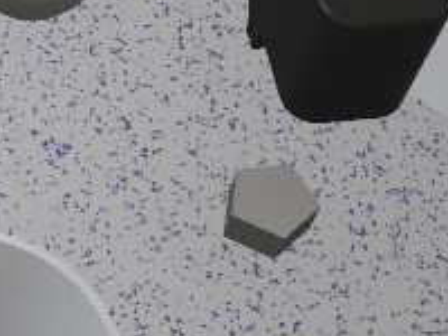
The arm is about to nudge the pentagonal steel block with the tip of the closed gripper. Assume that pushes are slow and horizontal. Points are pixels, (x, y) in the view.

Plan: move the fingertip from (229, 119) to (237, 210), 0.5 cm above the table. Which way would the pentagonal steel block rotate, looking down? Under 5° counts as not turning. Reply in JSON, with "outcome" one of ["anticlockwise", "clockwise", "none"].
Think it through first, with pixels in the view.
In the view, it goes mostly down.
The center of mass is at (268, 209).
The push's line passes left of the center of mass.
Pushing down, left of the center of mass, turns it counterclockwise.
Answer: {"outcome": "anticlockwise"}
